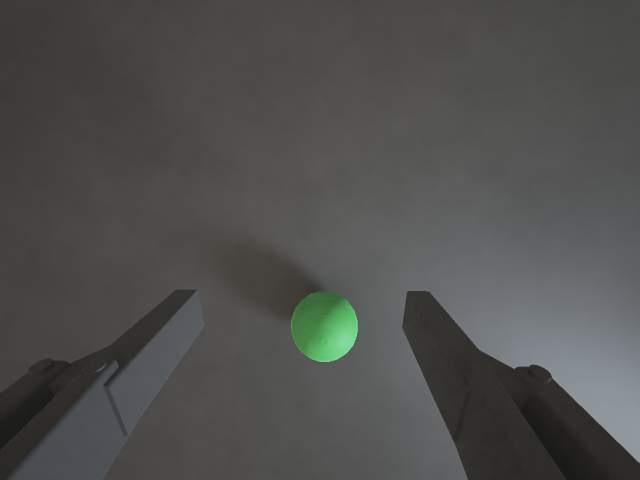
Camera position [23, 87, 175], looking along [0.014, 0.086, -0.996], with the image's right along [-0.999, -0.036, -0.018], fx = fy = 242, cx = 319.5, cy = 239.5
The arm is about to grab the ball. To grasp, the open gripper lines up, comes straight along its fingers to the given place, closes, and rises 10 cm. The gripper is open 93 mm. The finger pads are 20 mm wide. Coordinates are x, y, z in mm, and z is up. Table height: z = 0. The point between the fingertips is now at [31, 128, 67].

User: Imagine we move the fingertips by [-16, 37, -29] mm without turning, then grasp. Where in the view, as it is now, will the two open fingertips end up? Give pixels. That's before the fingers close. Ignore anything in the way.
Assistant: [252, 351] and [410, 353]

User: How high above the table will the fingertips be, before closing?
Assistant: 38 mm

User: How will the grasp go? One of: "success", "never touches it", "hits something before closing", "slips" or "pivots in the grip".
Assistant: slips
